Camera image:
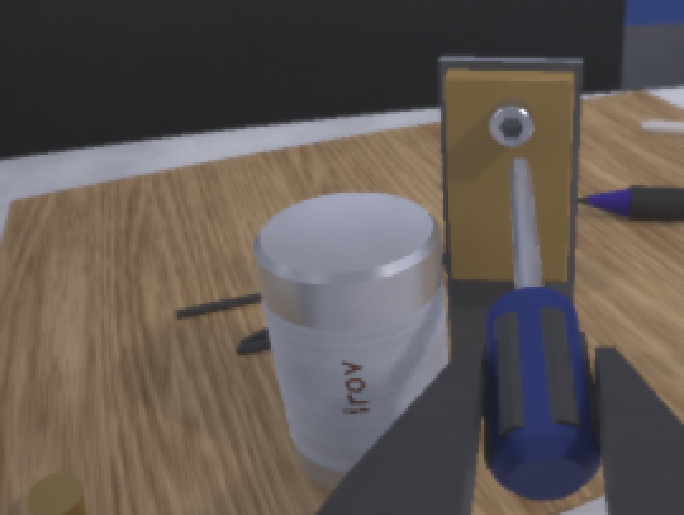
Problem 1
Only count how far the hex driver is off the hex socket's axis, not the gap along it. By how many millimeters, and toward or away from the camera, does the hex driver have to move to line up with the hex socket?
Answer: 8.1 mm toward the camera.
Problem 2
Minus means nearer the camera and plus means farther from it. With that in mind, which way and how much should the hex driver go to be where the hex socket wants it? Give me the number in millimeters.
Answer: -8.1 mm
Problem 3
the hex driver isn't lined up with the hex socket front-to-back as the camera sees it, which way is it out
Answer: back, away from the camera
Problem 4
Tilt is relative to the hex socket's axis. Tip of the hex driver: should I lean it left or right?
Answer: Right.
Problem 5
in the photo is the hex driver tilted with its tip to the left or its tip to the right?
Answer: left
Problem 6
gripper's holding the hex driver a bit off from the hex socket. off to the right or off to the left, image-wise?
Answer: to the right
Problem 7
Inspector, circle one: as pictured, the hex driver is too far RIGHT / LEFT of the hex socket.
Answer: Right
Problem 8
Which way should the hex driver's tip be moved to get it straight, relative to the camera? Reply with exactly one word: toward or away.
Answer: away
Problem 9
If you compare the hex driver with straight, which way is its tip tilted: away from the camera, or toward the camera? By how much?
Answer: Toward the camera, 8 degrees
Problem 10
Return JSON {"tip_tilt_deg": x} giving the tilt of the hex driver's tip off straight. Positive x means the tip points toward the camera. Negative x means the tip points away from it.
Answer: {"tip_tilt_deg": 8}
